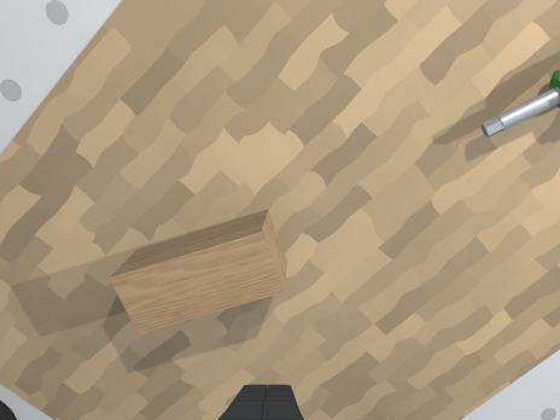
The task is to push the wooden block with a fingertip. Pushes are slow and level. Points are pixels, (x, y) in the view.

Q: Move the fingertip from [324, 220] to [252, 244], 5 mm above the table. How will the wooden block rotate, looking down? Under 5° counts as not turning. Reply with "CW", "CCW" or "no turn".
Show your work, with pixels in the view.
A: In the view, it goes mostly left.
The center of mass is at [205, 269]. Projected to the push's height, it's at [211, 258].
The push's line passes through the center of mass.
Pushing left, through the center of mass, slides it with almost no turn.
Answer: no turn
